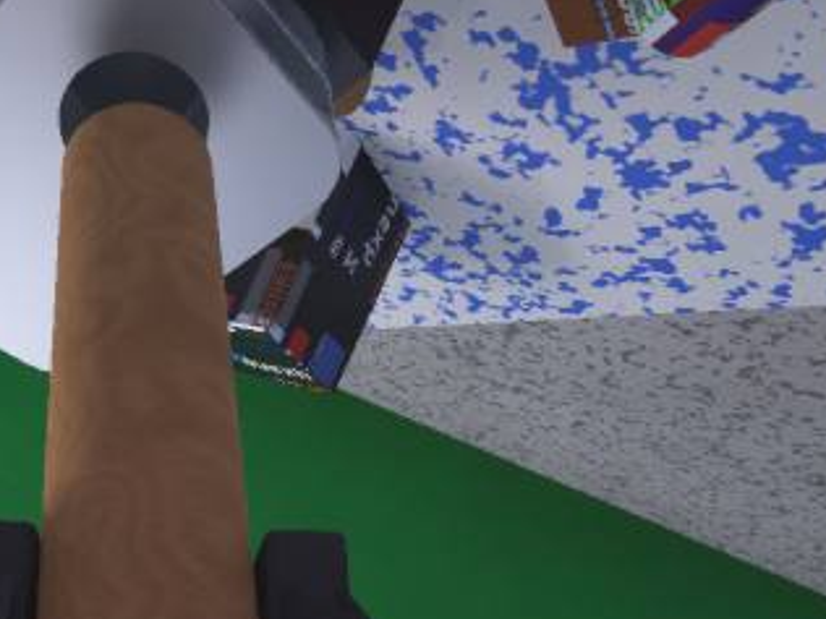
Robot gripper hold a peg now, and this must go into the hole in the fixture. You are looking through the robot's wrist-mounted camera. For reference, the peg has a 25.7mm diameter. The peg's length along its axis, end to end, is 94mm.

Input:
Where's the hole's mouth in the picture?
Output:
[134, 127]
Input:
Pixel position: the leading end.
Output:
[137, 177]
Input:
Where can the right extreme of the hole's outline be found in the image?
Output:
[209, 132]
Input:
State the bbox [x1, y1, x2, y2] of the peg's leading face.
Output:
[61, 103, 212, 239]
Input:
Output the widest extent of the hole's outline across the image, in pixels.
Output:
152
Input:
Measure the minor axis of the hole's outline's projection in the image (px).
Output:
139
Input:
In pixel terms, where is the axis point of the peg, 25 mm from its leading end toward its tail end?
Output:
[140, 280]
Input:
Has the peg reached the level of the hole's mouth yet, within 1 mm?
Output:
No
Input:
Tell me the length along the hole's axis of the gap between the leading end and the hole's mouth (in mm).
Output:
12
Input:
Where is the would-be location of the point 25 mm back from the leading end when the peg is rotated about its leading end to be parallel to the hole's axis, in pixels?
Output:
[136, 286]
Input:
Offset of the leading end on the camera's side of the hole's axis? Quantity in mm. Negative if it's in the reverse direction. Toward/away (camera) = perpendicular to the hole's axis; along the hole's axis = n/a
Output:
-1
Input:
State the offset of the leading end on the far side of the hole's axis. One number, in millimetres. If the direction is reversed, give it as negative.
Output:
1
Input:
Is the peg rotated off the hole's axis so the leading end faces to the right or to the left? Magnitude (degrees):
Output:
1 degree left
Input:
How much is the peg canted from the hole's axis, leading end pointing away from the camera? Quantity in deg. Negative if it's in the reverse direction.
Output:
3
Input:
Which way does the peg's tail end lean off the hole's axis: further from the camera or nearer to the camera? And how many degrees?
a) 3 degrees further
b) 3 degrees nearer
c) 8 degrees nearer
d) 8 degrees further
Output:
b
